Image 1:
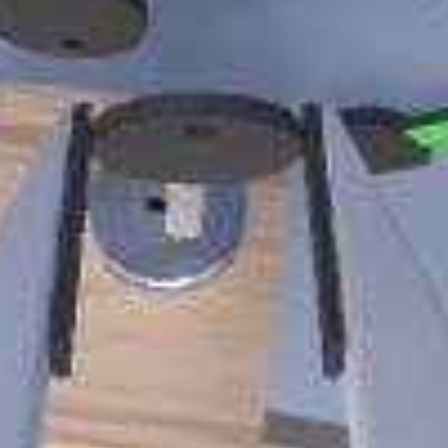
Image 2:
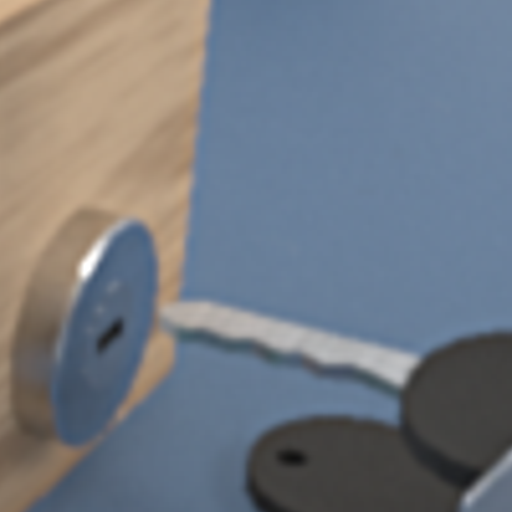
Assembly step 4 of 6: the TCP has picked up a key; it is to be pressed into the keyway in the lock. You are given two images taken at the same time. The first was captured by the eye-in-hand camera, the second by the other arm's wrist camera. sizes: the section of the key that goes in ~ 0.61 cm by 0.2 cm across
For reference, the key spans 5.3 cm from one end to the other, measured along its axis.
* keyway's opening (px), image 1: (166, 206)
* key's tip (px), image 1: (186, 230)
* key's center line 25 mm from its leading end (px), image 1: (192, 180)
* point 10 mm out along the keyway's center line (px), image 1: (164, 184)
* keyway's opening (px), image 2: (109, 335)
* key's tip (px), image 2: (162, 316)
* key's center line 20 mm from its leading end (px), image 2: (338, 363)
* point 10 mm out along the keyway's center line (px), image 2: (193, 359)
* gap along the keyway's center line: 7.6 mm
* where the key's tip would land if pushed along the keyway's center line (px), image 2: (97, 298)
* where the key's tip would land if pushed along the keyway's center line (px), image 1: (186, 246)
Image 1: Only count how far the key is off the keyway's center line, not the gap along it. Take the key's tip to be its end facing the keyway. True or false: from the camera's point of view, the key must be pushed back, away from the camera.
True
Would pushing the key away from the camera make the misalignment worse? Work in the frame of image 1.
No
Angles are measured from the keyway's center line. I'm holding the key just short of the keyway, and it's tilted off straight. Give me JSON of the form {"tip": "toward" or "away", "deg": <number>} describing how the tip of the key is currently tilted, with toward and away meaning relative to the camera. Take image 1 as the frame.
{"tip": "away", "deg": 3}
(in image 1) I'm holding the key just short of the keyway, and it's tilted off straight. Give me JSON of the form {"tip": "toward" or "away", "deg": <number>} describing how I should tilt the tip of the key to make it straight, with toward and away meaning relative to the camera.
{"tip": "toward", "deg": 3}
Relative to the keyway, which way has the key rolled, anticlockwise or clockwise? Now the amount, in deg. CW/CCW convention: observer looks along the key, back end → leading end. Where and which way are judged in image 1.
anticlockwise, 7 degrees
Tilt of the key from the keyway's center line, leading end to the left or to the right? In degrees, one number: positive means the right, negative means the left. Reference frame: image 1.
-2
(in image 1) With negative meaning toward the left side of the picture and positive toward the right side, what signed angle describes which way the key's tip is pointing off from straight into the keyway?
-2°
